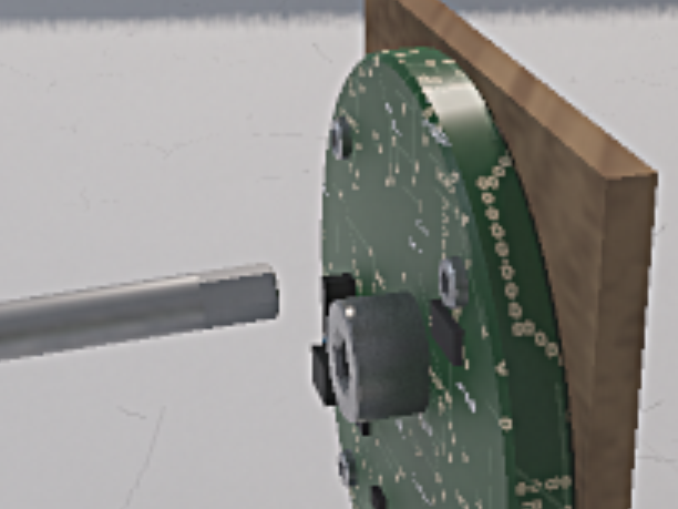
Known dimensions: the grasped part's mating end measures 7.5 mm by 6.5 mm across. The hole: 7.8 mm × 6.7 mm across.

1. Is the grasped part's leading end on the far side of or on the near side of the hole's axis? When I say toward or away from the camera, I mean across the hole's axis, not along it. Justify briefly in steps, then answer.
Leading end at [274, 289], hole at [341, 362]
Gap along the axis ≈ 8.7 mm
Pushed straight in, it lands at [339, 281]
Its miss has a component of 8.4 px to the near side
Scale that way ≈ 1.59 px/mm
Offset = 8.4 / 1.59 = 5.3 mm
Final answer: near side
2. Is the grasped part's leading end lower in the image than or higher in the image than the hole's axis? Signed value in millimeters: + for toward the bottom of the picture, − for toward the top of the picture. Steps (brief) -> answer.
Leading end at [274, 289], hole at [341, 362]
Gap along the axis ≈ 8.7 mm
Pushed straight in, it lands at [339, 281]
Its miss has a component of 79.8 px toward the top of the picture
Scale that way ≈ 7.56 px/mm
Offset = 79.8 / 7.56 = 10.6 mm
Final answer: -10.6
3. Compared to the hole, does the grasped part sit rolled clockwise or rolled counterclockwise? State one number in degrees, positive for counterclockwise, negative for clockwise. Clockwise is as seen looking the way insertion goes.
3
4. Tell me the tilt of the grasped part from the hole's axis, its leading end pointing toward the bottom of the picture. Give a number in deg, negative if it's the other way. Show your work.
Leading end at [274, 289]
30 mm back along its center line: [44, 324]
If it were straight, that would be at [43, 318]
The difference has a component of 6.1 px toward the bottom of the picture
At about 7.9 px/mm, that's 6.1 / 7.9 = 0.8 mm
Its tail end leans asin(0.8 / 30) = 2° that way, so its leading end points toward the top of the picture
Final answer: -2
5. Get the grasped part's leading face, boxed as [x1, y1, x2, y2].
[269, 266, 279, 313]
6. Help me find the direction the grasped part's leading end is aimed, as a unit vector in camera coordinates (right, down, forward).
[0.97, -0.16, 0.16]
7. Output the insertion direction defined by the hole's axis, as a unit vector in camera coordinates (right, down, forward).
[0.98, -0.13, 0.15]
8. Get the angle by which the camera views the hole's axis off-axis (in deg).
78°
